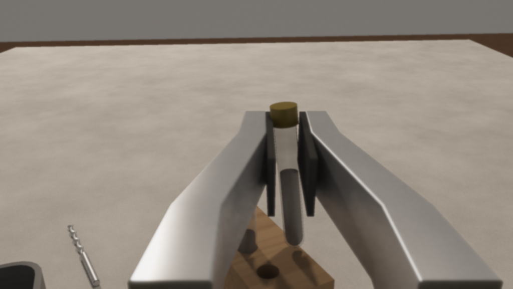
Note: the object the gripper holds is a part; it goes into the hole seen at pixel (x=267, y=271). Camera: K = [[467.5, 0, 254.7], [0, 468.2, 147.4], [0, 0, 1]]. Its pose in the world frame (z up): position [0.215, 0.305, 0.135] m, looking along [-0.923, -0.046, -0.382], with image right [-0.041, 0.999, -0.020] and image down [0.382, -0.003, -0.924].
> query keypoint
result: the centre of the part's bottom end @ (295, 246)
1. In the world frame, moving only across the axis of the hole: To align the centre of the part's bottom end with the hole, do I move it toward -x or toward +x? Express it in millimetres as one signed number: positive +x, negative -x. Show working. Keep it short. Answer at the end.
Move to the right ≈ -10.2 mm, along [0.01, 1.00, 0.00]
Move away from the viewer ≈ -14.0 mm, along [-1.00, 0.01, 0.00]
x: -10.2 × 0.01 + -14.0 × -1.0 = 13.9 mm
Answer: 13.9
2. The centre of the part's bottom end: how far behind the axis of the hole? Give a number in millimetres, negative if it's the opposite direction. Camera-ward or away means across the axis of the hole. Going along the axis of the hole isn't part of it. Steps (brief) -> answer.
Leading end at (295, 246), hole at (267, 271)
Gap along the axis ≈ 1.6 mm
Pushed straight in, it lands at (295, 249)
Its miss has a component of 22.3 px away from the viewer
Scale that way ≈ 1.59 px/mm
Offset = 22.3 / 1.59 = 14.0 mm
Answer: 14.0
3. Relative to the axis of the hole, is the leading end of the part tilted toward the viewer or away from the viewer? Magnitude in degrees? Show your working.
If it were straight, the part would be seen about 56° from end-on
It's seen about 57° from end-on
Its rear end leans 57 - 56 = 1° away from the viewer, so its leading end points toward the viewer
Answer: toward, 1°
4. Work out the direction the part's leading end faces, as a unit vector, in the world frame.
[0.03, 0.08, -1.00]
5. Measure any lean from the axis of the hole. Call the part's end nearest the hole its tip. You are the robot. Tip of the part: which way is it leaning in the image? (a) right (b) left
a
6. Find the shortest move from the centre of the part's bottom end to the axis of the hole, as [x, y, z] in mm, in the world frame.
[13.9, -10.4, 0.0]
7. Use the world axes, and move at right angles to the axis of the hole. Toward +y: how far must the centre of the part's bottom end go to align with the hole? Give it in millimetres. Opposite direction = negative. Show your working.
Move to the right ≈ -10.2 mm, along [0.01, 1.00, 0.00]
Move away from the viewer ≈ -14.0 mm, along [-1.00, 0.01, 0.00]
y: -10.2 × 1.0 + -14.0 × 0.01 = -10.3 mm
Answer: -10.3
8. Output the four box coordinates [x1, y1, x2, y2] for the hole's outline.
[256, 264, 279, 279]
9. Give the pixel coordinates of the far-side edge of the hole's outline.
(268, 264)
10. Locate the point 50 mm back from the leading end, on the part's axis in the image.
(285, 124)
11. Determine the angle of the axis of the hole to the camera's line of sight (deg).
53°
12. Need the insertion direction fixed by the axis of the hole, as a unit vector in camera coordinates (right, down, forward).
[0.02, 0.92, 0.38]
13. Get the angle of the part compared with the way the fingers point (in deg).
95°
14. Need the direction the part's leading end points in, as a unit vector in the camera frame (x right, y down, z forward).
[0.10, 0.93, 0.35]
